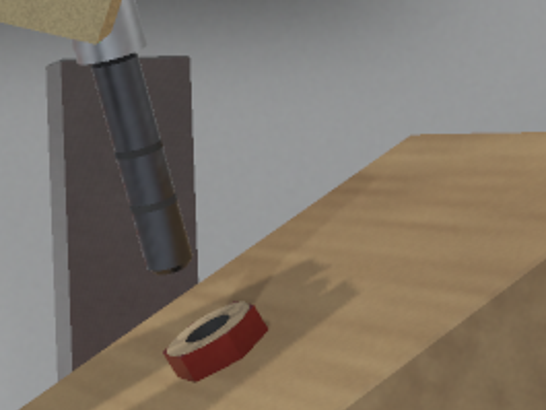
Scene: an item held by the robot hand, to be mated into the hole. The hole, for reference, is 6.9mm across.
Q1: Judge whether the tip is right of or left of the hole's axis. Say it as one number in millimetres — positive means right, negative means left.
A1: 0
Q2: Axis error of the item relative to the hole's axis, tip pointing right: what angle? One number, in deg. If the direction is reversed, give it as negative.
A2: -15
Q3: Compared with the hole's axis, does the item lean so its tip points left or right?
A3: left
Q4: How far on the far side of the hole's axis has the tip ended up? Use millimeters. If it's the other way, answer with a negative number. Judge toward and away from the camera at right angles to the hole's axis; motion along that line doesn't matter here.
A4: 0
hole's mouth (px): (208, 328)
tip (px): (171, 268)
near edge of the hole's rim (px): (211, 334)
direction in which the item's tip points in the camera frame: [0.25, 0.95, 0.21]
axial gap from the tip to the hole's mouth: 10 mm
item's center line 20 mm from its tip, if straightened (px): (95, 141)
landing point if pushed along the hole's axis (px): (207, 329)
